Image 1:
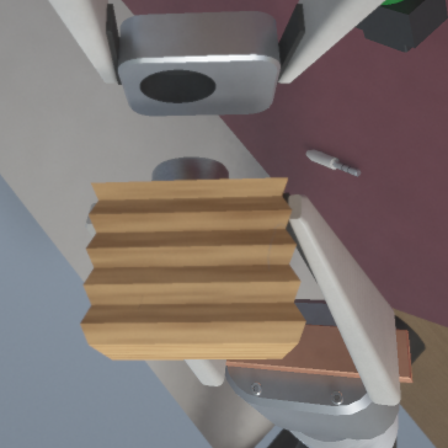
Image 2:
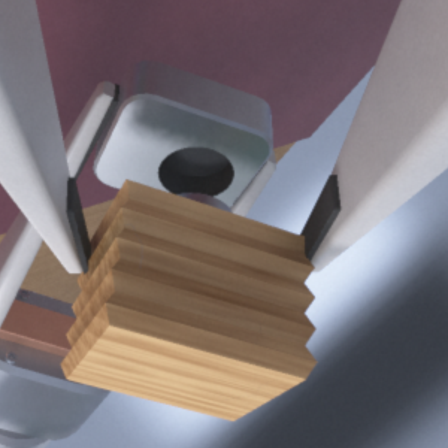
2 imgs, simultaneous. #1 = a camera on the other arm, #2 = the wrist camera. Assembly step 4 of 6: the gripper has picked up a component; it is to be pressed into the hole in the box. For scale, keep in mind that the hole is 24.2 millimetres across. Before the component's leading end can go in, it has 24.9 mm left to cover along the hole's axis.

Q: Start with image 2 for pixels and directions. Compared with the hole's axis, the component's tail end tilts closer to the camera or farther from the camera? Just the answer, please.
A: Farther
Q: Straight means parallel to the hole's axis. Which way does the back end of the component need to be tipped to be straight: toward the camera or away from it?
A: The back end needs to be tipped toward the camera.
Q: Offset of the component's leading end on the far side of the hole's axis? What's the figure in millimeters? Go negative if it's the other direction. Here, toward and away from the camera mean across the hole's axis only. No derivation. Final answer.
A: -8.5
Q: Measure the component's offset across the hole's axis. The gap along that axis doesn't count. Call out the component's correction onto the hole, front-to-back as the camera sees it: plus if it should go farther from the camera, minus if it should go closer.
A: +8.5 mm
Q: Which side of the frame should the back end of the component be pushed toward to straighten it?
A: Right
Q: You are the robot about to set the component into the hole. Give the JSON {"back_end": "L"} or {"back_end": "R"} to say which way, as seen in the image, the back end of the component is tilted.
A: {"back_end": "L"}
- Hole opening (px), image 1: [177, 87]
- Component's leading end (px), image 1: [190, 171]
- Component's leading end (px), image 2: [194, 217]
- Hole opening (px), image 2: [195, 174]
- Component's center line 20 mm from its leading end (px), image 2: [188, 277]
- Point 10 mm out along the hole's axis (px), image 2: [194, 198]
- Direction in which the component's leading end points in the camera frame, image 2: [0.14, -0.84, 0.53]
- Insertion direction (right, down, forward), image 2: [0.09, -0.80, 0.59]
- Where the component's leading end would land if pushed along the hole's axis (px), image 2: [196, 155]
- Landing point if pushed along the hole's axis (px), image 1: [189, 97]
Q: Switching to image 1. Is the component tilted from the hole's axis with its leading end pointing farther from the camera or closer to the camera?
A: Farther
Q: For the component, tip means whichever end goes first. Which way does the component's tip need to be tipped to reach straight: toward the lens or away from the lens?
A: Toward the lens, by 4.8°.
